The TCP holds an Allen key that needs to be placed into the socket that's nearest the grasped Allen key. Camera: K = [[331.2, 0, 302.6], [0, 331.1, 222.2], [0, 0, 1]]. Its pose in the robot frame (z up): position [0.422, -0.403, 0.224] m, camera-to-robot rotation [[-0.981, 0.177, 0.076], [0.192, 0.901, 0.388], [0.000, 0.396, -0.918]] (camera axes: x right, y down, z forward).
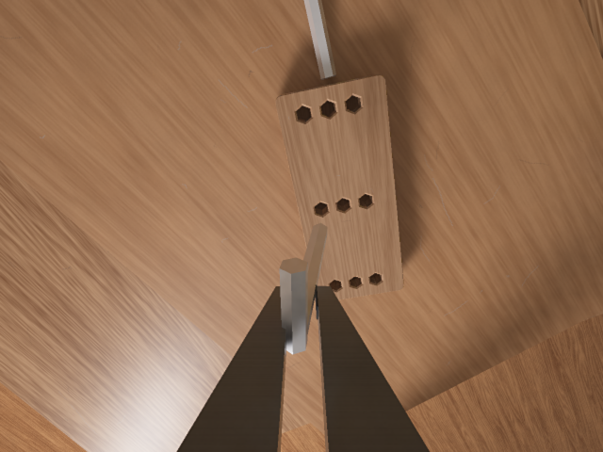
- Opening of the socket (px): (321, 209)
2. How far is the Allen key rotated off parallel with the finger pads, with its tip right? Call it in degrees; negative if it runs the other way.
8.9
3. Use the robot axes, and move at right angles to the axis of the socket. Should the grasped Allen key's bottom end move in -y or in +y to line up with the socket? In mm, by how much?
+y, 1.2 mm
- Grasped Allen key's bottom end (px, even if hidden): (320, 229)
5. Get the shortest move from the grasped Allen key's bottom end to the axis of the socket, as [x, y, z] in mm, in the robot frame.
[-2.3, 1.2, 0.0]
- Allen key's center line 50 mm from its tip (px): (308, 280)
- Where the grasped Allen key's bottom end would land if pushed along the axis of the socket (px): (317, 208)
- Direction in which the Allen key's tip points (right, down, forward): [0.16, -0.43, 0.89]
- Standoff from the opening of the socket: 34.5 mm
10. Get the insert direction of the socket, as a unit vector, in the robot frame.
[0.00, 0.00, -1.00]
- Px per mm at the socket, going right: 1.5
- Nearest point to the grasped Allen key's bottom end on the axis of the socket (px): (324, 230)
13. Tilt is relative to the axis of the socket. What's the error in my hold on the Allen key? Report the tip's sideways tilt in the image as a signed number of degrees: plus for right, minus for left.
9.2°
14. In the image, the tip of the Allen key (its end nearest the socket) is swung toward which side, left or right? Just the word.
right
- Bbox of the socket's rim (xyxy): [314, 202, 328, 215]
